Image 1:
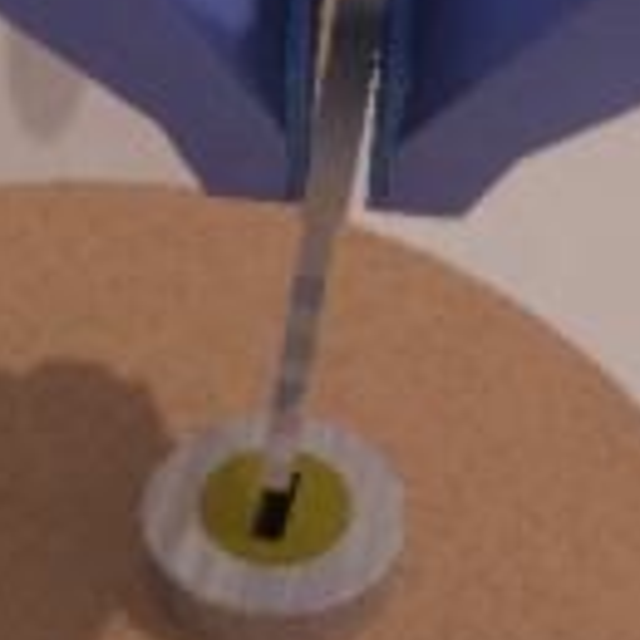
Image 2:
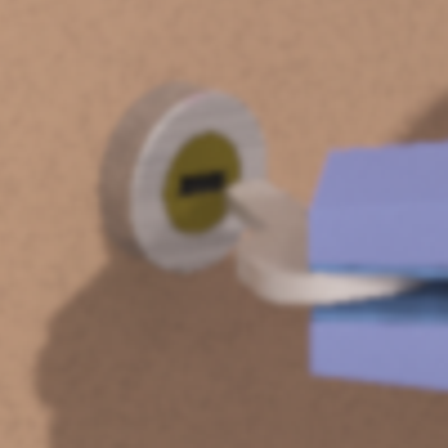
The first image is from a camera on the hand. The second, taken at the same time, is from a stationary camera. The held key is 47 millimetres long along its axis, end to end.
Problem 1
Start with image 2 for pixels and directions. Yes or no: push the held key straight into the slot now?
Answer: No. Tilt the held key's back end 7.6° up in the image and 26.2° farther from the camera, pivoting on its tip. Turn it 7.6° clockwise, as seen from its back end. Shift the held key 1 mm down in the image and 3 mm closer to the camera. Then push it straight in.
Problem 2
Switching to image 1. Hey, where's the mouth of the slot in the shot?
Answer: (275, 505)
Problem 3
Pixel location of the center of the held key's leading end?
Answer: (274, 483)
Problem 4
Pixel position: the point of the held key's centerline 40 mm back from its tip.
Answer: (354, 27)
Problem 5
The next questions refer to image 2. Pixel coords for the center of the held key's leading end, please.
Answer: (250, 190)
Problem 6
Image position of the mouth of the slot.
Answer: (202, 183)
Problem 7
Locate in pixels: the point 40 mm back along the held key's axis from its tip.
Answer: (344, 268)
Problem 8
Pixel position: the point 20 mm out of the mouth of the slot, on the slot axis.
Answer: (309, 221)
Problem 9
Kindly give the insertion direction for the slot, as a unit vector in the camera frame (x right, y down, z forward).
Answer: [-0.70, -0.23, 0.67]
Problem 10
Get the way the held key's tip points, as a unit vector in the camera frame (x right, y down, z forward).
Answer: [-0.31, -0.23, 0.92]
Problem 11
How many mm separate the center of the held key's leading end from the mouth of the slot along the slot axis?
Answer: 6 mm
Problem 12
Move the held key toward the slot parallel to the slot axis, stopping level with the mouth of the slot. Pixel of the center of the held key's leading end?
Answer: (217, 179)
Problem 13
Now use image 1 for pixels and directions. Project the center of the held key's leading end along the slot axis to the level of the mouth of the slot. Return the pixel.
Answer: (271, 528)
